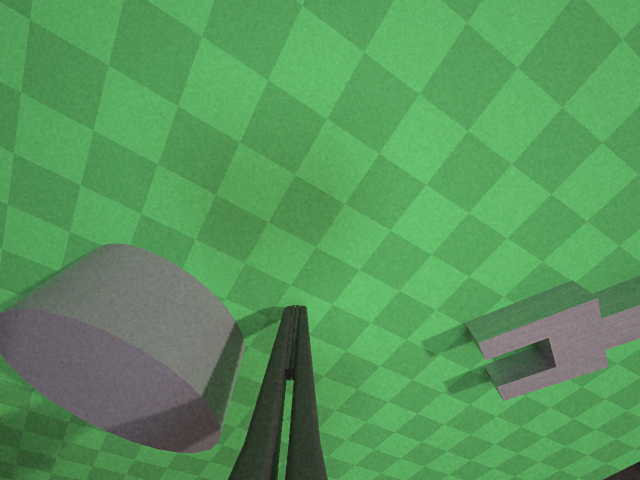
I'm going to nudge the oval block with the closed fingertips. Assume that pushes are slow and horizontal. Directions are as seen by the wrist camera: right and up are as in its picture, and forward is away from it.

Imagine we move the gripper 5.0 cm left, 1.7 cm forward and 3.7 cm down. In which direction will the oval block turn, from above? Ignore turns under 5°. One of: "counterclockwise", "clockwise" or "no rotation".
clockwise

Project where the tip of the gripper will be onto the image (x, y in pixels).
(197, 376)

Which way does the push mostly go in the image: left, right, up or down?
left

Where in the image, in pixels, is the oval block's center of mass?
(151, 346)

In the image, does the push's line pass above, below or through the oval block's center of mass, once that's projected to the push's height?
Below it
